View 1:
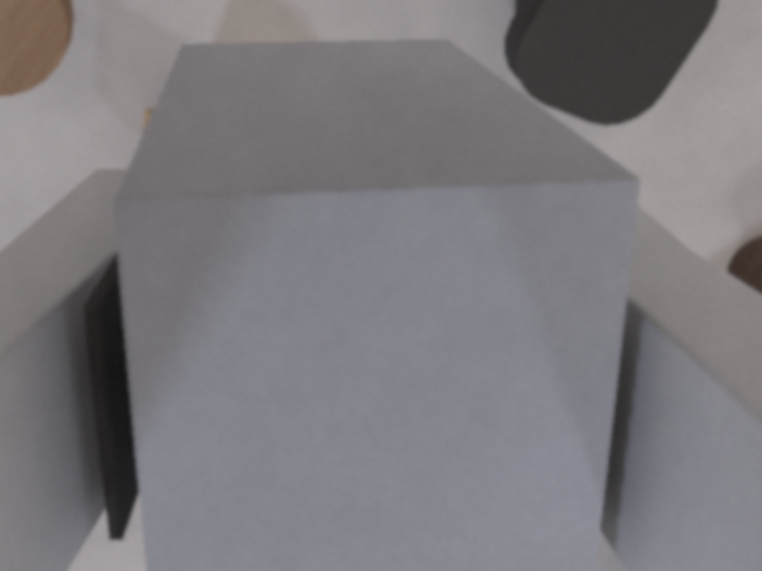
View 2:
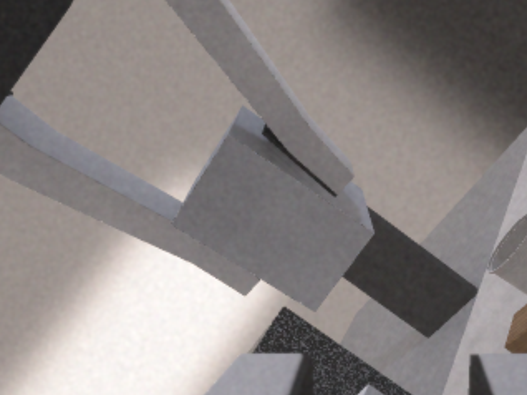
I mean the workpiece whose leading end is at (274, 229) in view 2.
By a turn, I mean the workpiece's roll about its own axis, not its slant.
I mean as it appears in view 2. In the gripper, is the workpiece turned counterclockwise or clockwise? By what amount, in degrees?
counterclockwise, 7 deg
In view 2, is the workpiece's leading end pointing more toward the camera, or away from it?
toward
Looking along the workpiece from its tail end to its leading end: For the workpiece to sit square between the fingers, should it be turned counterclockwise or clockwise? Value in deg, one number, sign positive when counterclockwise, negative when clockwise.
7
